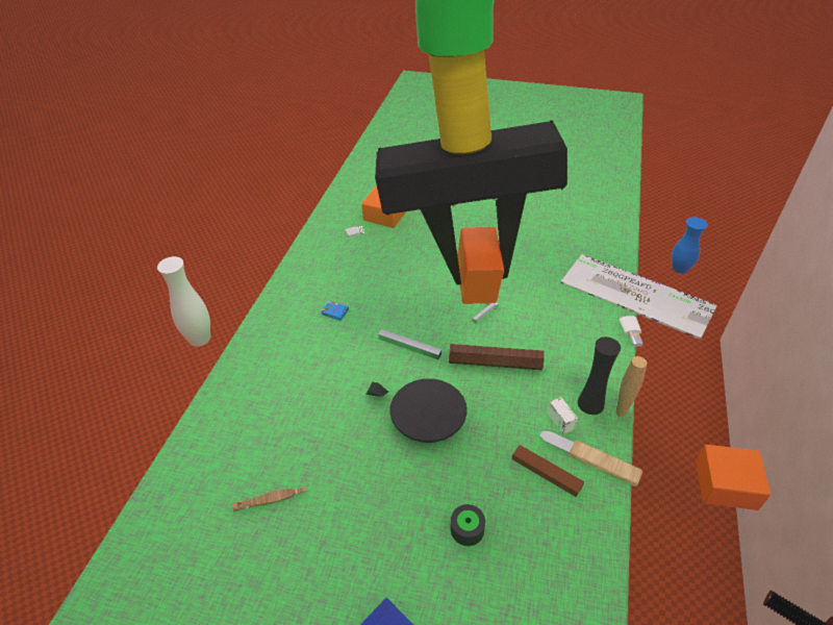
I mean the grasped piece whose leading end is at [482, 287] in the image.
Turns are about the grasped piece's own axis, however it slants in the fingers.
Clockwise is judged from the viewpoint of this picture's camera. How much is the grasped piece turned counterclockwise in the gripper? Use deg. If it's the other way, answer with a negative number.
-10

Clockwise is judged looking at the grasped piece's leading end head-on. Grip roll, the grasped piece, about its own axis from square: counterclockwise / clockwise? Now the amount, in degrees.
10 degrees clockwise

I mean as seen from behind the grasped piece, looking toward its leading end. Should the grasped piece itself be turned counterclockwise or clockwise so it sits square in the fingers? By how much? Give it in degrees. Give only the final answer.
10 degrees clockwise

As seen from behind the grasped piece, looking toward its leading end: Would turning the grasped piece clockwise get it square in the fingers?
Yes
